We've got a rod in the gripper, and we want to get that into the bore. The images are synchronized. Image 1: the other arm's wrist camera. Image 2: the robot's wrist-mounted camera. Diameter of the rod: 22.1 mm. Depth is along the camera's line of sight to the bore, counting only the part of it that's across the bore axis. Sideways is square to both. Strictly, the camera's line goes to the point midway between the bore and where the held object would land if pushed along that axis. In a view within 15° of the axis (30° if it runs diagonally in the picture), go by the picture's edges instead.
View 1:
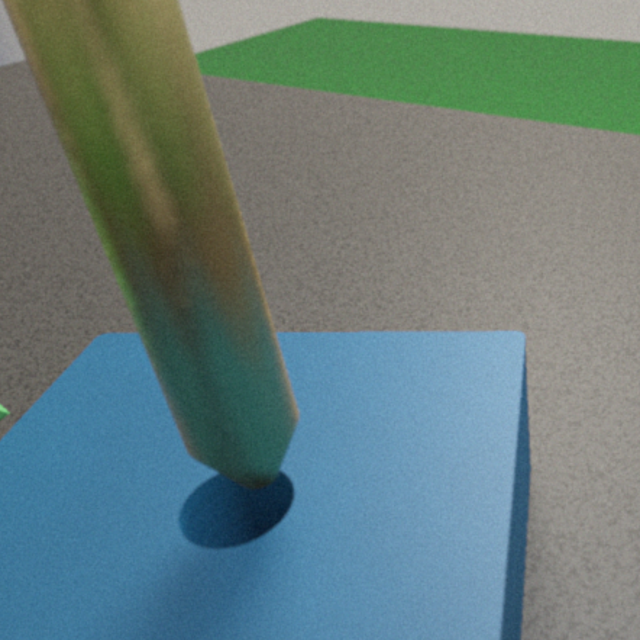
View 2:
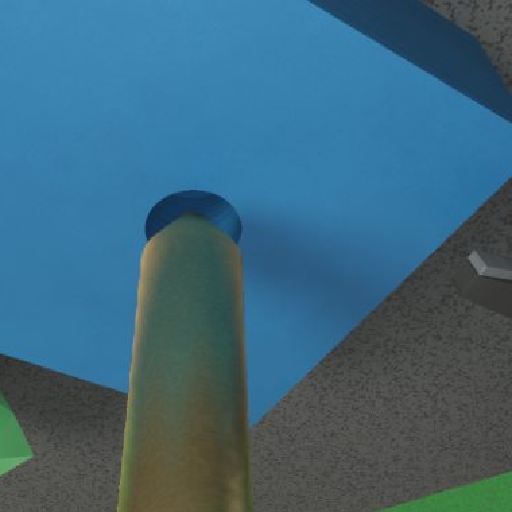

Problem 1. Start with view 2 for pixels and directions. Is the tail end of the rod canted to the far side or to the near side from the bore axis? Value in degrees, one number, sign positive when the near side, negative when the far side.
-1
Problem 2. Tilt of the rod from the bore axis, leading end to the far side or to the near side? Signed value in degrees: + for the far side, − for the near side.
-1
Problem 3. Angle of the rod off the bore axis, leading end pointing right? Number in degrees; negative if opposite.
1
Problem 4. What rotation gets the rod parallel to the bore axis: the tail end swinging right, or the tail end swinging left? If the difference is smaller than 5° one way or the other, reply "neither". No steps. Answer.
neither
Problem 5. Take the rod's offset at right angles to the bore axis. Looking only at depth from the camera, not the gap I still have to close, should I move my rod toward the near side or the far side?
Toward the far side.
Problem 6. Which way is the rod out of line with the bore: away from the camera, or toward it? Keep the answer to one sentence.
It is out of line toward the camera.
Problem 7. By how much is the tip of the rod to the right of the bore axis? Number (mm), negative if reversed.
-0.1
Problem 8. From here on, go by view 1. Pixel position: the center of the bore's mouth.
(237, 504)
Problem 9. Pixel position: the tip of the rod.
(260, 476)
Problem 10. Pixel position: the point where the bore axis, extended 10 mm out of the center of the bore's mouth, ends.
(224, 468)
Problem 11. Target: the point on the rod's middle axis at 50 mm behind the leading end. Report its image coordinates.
(184, 260)
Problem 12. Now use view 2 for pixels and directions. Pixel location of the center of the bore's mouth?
(193, 230)
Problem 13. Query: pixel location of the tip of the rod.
(192, 224)
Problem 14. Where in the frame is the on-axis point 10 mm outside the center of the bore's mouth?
(193, 258)
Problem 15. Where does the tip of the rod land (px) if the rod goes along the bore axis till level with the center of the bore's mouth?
(192, 210)
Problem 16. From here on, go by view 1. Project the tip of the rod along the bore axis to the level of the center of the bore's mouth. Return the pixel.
(265, 494)
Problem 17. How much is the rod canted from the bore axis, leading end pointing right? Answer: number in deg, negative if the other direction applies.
1
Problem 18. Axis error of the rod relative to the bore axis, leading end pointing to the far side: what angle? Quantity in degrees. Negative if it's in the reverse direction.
-2
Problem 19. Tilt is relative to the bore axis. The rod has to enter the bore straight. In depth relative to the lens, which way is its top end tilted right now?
Away from the lens
